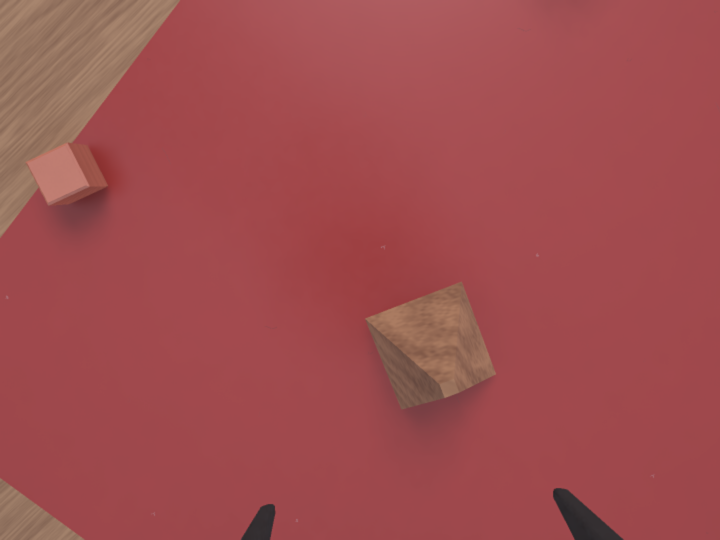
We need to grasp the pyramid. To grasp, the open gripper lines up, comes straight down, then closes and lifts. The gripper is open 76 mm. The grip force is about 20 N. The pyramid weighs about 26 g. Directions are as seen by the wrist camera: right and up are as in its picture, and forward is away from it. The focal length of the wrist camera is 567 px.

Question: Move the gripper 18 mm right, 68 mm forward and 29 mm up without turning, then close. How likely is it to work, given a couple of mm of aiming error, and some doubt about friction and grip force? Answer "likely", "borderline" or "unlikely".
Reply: borderline

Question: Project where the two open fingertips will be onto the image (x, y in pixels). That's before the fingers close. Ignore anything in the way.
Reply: [346, 362] and [539, 351]

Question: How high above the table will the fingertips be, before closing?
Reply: 37 mm
